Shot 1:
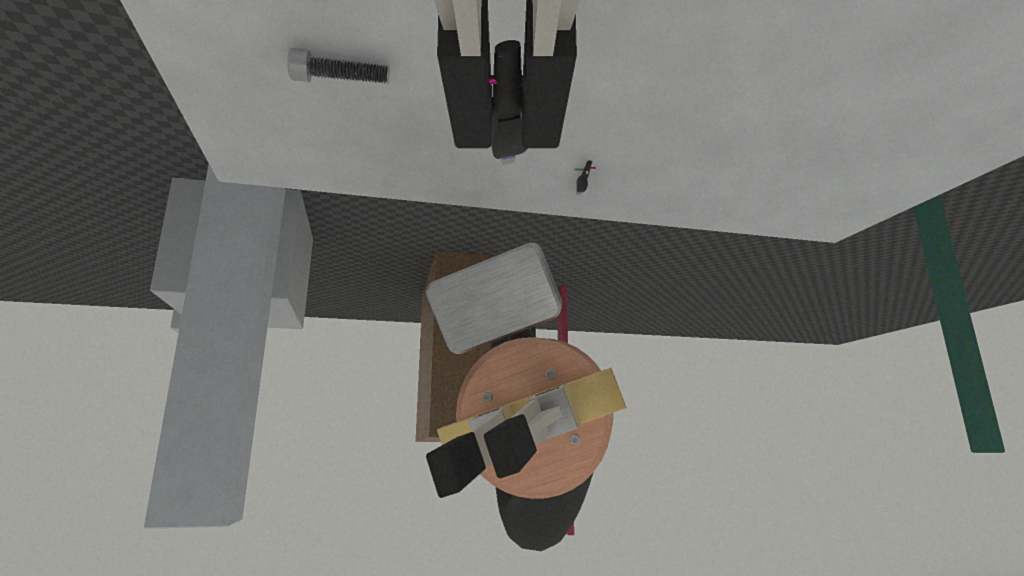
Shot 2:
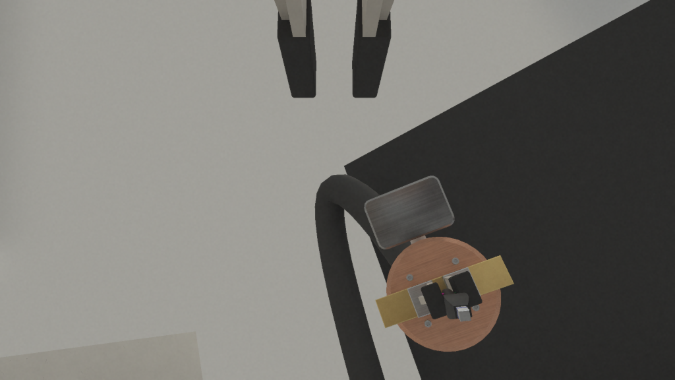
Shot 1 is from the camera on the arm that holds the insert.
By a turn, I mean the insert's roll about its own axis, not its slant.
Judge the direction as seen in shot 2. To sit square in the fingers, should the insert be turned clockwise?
No
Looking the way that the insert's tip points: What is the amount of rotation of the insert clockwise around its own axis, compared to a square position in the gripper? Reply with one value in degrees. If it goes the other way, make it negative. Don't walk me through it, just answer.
-12
